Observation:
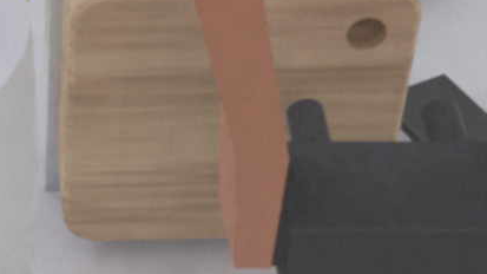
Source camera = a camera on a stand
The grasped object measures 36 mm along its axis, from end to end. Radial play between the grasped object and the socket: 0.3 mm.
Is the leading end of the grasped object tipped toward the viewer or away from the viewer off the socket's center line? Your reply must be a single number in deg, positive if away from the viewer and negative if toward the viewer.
-1
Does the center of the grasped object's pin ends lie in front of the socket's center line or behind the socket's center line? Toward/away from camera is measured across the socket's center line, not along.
Behind
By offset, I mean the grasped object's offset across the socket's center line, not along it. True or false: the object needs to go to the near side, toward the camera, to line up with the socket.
True
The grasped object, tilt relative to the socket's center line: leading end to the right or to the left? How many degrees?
Right, 1°
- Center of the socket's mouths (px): (299, 35)
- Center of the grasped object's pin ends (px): (371, 110)
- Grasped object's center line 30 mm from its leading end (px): (402, 231)
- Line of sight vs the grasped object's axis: 44°
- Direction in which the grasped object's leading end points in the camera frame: [-0.01, -0.68, 0.73]
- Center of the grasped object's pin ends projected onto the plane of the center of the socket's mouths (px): (361, 74)
